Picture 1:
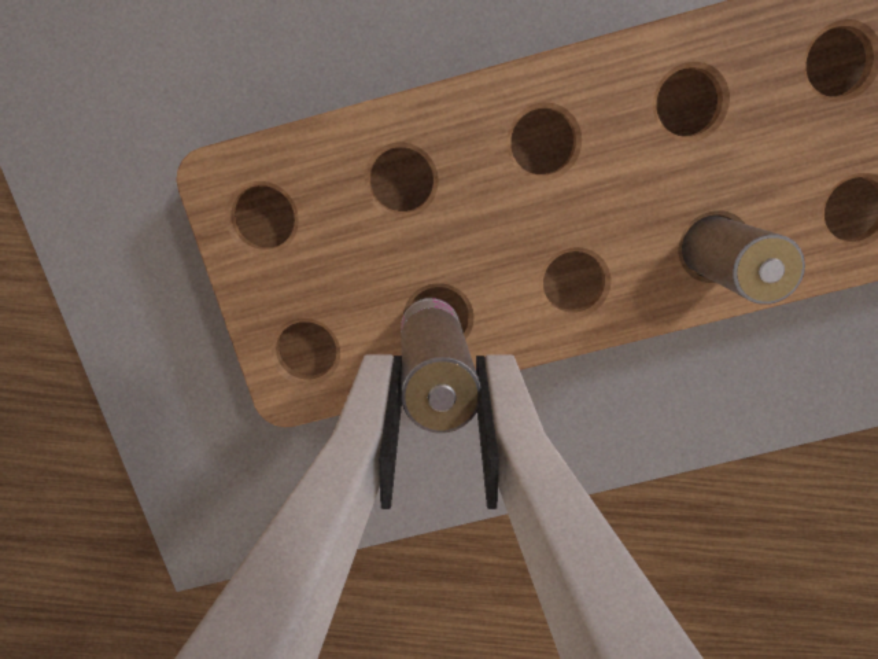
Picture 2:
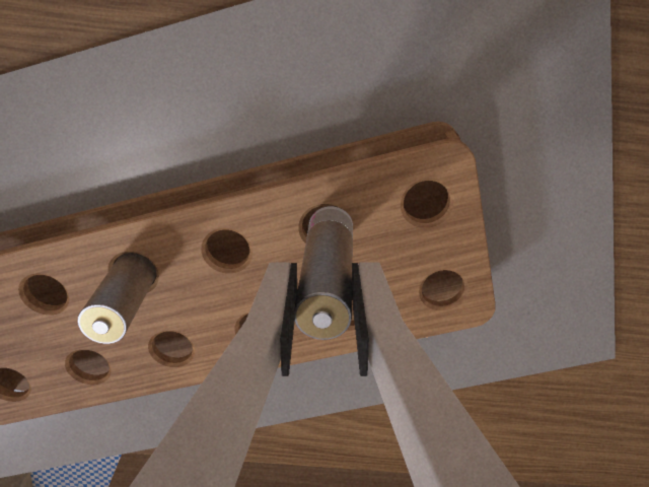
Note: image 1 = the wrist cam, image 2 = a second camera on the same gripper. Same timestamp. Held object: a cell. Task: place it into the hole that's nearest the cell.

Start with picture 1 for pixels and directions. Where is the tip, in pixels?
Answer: [430, 326]
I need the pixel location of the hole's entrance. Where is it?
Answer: [438, 318]
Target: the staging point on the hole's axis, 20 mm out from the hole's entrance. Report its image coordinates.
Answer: [438, 340]
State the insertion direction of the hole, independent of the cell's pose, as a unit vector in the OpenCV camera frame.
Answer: [0.00, -0.26, 0.96]
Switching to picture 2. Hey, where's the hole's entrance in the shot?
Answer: [324, 228]
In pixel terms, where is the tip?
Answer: [331, 225]
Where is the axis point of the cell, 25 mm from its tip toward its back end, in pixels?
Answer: [327, 265]
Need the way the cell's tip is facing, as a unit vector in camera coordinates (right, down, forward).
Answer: [0.05, -0.48, 0.88]
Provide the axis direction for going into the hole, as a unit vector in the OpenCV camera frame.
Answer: [0.00, -0.47, 0.88]
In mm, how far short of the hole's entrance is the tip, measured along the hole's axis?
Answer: 2 mm
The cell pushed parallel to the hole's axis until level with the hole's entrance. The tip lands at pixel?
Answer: [331, 223]
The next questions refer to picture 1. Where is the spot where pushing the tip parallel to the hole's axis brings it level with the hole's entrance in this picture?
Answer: [430, 324]
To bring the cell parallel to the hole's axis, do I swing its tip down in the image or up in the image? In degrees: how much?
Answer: 1° up
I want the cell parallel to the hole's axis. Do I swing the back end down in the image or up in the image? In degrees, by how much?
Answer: 1° down
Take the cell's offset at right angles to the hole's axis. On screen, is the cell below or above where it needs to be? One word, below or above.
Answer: below
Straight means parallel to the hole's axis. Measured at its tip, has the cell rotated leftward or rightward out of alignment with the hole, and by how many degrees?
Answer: Leftward, 3°
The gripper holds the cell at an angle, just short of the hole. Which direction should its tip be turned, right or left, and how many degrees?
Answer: Right, 3 degrees
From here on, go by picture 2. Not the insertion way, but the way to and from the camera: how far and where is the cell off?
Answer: 2 mm too close to the camera
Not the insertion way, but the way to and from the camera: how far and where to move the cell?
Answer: 2 mm farther from the camera
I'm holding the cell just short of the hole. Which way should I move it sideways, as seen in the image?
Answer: Left.
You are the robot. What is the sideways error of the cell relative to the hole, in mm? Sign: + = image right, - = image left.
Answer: +2 mm
